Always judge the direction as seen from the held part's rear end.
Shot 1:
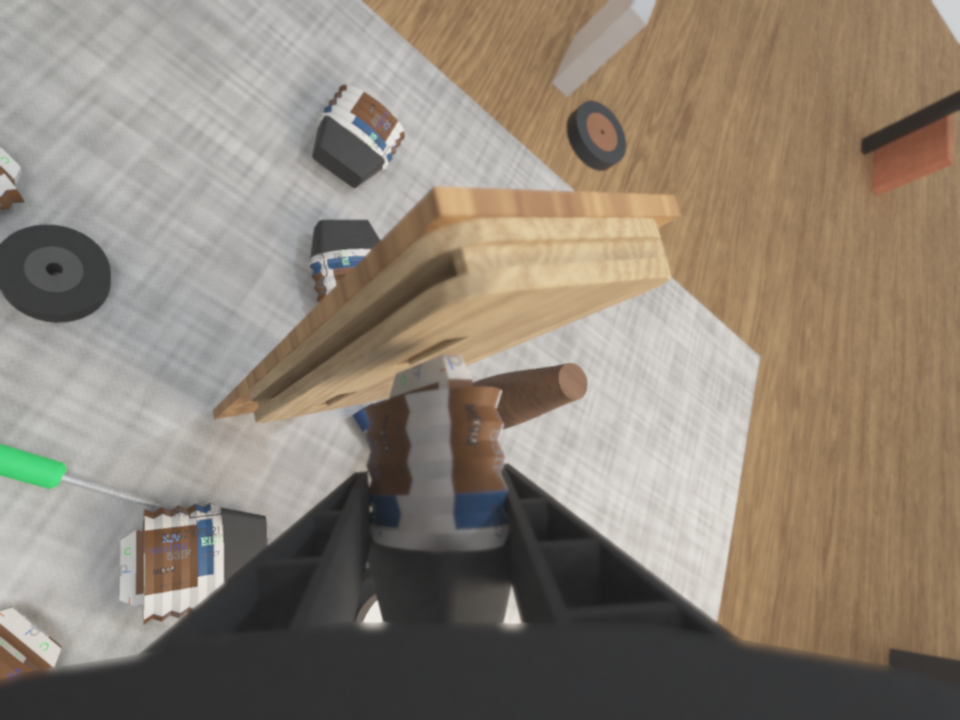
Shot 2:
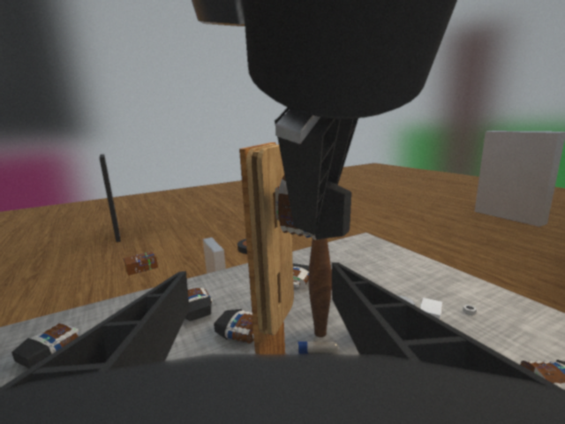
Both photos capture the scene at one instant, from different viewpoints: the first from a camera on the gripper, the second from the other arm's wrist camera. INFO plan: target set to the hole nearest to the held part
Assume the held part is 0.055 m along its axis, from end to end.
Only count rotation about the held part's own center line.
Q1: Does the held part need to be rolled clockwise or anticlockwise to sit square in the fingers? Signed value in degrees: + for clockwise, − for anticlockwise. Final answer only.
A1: -28

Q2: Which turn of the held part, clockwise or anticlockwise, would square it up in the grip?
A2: anticlockwise
